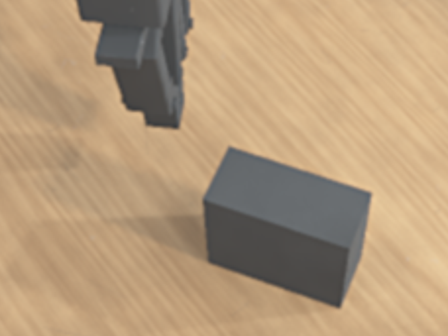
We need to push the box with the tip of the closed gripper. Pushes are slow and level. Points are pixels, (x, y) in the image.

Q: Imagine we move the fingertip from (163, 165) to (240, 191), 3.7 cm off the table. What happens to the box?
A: It slides along with almost no turn.
